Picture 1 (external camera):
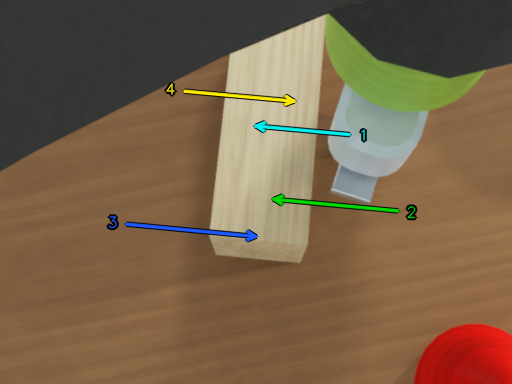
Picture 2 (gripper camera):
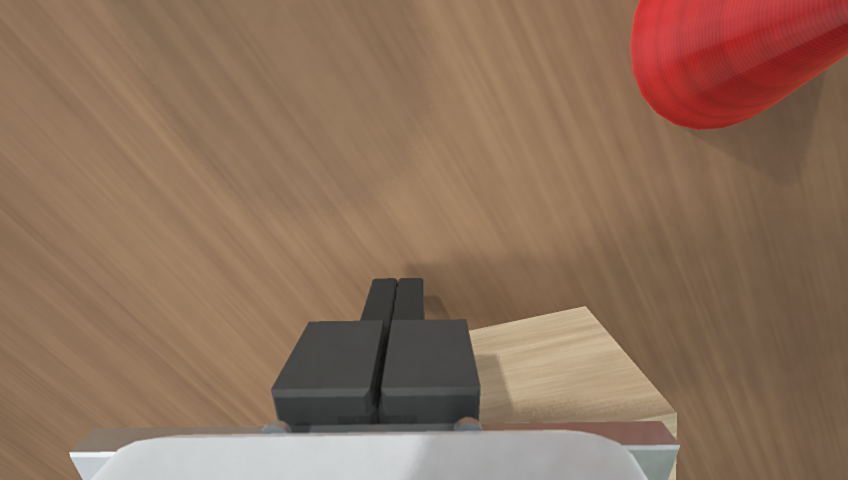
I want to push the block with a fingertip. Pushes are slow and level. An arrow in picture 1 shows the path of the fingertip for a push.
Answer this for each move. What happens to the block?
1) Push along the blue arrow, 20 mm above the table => It slides, and turns counterclockwise by about 30° (seen from above).
